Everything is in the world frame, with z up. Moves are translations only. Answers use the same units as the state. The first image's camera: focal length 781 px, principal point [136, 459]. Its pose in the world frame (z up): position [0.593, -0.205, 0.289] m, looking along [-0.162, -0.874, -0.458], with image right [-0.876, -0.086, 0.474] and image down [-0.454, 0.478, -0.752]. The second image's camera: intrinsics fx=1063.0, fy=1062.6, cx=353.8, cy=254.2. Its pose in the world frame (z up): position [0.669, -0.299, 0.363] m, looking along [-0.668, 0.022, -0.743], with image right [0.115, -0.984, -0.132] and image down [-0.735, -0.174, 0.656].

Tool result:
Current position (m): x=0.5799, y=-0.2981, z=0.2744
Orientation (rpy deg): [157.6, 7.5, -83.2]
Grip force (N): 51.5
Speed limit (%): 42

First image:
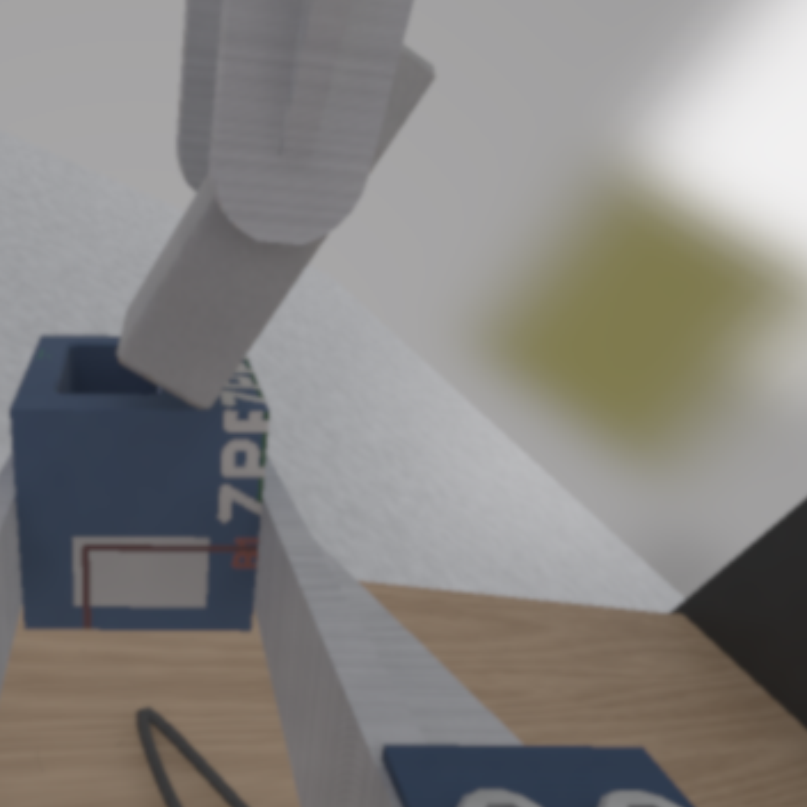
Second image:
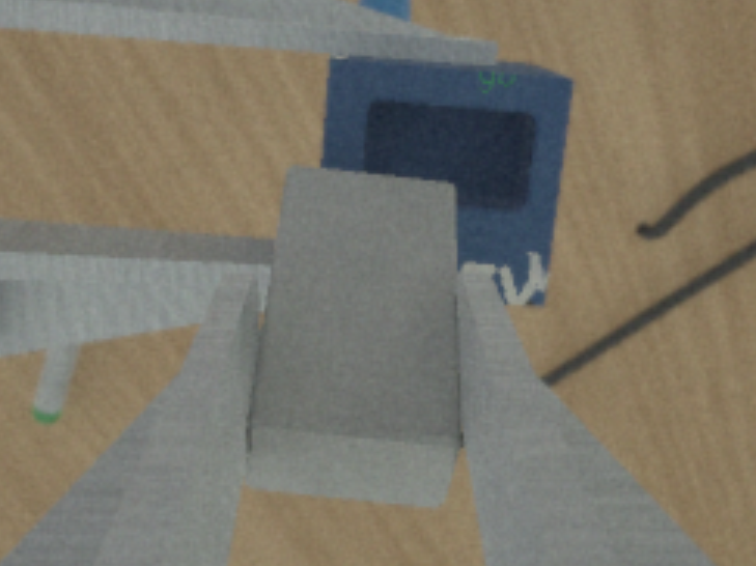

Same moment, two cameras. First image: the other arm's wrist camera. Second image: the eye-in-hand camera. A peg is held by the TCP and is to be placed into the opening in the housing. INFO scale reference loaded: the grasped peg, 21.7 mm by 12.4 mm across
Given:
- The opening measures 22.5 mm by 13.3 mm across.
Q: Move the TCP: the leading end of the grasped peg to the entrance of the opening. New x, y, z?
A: x=0.5843, y=-0.3076, z=0.2665
